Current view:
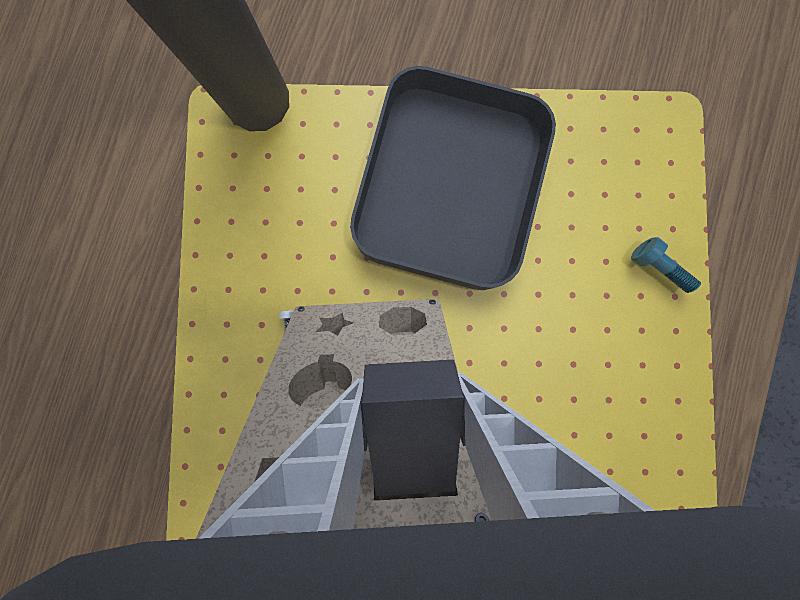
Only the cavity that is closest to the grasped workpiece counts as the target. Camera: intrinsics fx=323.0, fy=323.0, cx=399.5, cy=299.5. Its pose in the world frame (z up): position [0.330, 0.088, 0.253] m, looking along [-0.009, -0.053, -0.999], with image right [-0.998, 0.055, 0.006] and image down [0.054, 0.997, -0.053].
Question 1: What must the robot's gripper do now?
It's lined up and straight, so slide it straight in.
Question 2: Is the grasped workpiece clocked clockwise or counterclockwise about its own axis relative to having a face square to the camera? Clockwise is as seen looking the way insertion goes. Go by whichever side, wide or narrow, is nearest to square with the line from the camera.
Counterclockwise
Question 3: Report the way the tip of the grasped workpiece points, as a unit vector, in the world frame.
[0.00, 0.82, -0.58]
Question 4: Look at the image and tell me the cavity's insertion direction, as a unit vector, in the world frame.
[0.00, 0.82, -0.58]
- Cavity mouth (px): [414, 474]
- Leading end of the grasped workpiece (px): [414, 473]
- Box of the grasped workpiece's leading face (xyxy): [376, 452, 455, 496]
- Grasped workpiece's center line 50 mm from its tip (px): [411, 385]
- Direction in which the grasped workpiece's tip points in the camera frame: [0.04, 0.85, 0.53]
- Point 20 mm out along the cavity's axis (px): [413, 444]
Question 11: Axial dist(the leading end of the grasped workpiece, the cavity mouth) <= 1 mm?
Yes
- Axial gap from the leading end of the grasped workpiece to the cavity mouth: 0.000 m
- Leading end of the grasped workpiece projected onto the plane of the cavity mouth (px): [414, 473]
